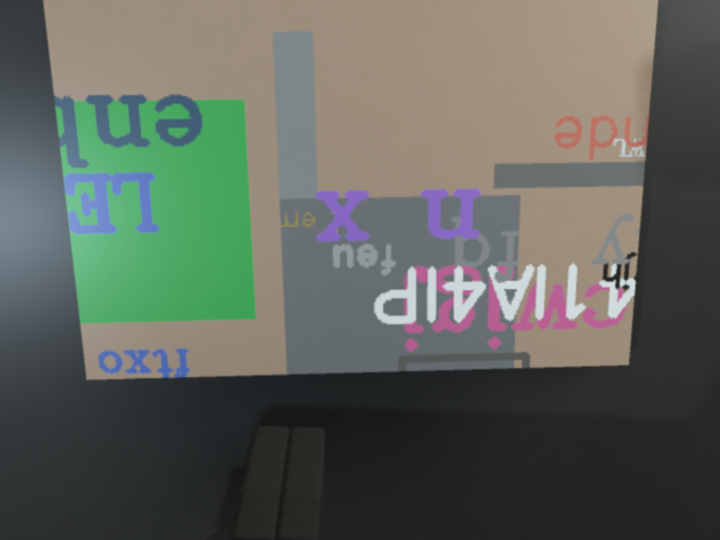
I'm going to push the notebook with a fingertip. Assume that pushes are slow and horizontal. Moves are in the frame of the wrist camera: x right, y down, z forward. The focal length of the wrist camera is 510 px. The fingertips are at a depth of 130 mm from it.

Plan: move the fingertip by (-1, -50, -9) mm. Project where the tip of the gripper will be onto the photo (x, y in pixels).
(281, 249)

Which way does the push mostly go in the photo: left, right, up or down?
up

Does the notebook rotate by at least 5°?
Yes

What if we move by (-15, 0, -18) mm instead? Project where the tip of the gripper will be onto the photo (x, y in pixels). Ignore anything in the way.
(208, 478)

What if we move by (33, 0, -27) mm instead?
(437, 496)
